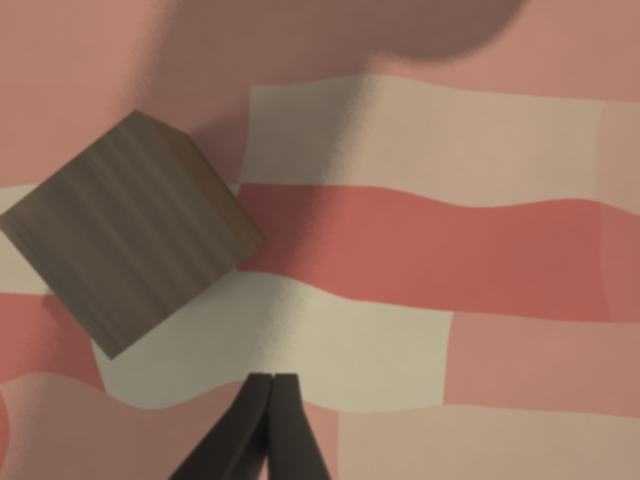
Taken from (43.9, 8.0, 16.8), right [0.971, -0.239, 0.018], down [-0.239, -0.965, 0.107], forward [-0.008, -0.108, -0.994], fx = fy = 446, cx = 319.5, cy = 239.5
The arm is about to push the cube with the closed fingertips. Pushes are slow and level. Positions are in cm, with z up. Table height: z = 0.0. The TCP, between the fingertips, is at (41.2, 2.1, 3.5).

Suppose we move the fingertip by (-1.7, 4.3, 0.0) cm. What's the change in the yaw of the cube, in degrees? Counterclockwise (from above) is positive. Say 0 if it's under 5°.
0

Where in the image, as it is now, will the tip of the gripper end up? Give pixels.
(182, 279)

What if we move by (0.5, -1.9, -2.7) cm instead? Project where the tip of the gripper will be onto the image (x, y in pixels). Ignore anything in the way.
(305, 408)

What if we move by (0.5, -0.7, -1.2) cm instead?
(294, 397)

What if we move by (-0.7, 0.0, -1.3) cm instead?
(256, 386)
